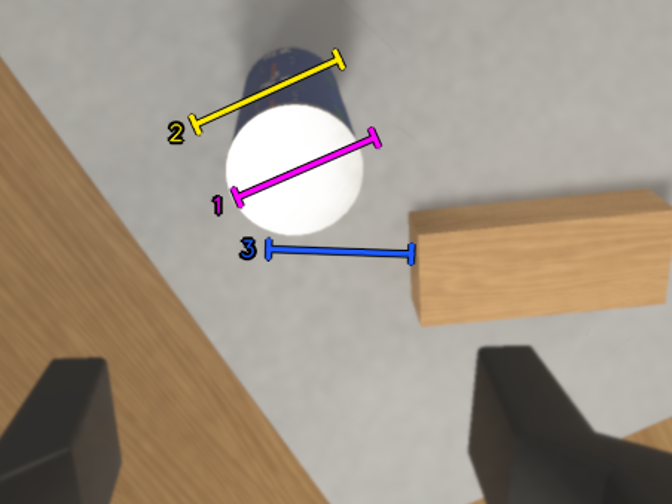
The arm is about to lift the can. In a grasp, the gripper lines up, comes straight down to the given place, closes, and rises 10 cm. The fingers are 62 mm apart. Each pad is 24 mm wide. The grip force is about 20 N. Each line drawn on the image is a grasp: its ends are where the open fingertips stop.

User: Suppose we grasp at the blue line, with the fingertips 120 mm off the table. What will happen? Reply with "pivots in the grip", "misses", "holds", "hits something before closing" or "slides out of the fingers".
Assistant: misses
